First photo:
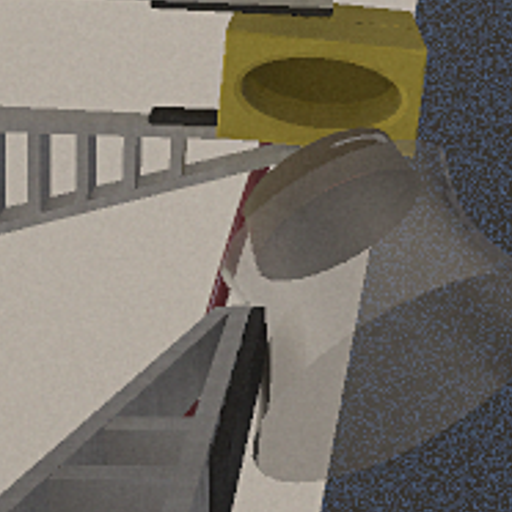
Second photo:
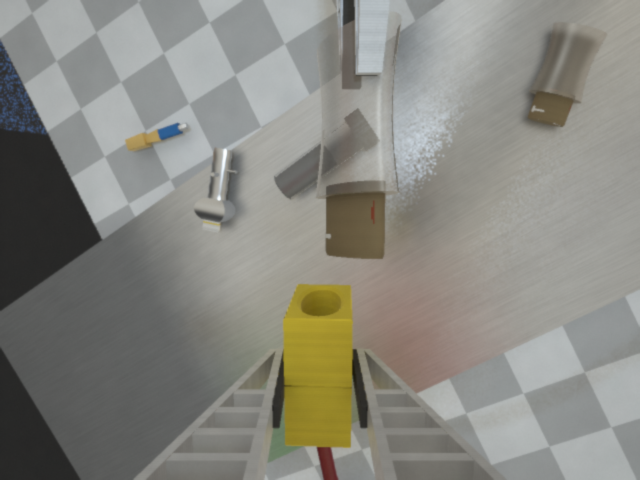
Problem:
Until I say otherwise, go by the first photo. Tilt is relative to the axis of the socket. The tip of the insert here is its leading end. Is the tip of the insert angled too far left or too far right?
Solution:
Too far left
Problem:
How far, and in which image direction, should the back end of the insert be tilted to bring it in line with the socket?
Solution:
9° to the left
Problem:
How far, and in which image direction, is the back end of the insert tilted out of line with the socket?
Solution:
9° to the right
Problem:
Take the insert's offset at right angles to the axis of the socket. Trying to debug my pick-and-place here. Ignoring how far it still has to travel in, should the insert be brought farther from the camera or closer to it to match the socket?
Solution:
Closer
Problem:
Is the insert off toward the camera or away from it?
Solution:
away
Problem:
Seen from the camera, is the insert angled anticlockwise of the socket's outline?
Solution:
Yes
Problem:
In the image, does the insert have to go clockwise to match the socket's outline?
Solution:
Yes.
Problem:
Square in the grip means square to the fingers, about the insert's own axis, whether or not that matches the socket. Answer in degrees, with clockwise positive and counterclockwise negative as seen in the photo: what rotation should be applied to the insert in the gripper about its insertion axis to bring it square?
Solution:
+28°
